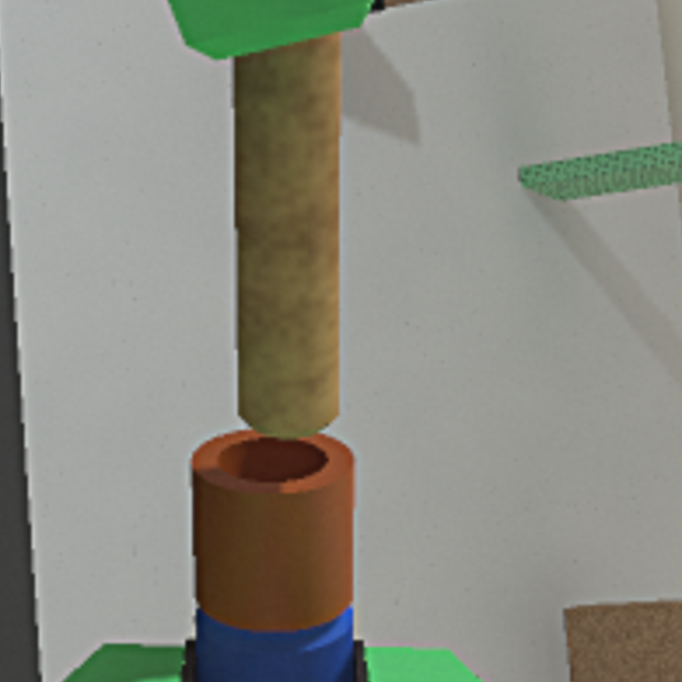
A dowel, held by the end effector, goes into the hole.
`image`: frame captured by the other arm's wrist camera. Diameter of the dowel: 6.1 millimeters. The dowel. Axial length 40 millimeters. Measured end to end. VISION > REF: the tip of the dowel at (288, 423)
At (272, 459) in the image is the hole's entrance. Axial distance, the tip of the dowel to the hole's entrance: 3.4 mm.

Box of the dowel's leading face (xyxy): [250, 409, 326, 438]
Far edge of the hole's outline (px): (272, 437)
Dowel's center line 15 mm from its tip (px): (287, 184)
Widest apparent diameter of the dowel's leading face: 75 px
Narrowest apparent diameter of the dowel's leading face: 29 px
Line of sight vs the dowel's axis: 67 degrees
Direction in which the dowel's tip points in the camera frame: [0.02, 0.95, 0.32]
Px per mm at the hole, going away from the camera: 6.6
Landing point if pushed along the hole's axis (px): (288, 475)
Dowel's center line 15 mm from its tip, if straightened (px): (286, 184)

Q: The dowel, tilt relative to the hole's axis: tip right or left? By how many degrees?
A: 0 degrees

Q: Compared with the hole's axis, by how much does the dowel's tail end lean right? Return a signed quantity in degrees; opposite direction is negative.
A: 0

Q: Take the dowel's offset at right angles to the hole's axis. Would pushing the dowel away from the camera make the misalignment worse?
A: No

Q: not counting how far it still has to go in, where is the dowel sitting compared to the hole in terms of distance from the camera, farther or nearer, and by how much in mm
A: nearer, 2 mm

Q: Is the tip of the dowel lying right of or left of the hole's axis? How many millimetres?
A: Right, 1 mm

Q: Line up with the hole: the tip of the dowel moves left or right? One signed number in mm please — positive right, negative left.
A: -1
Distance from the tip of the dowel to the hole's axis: 3 mm
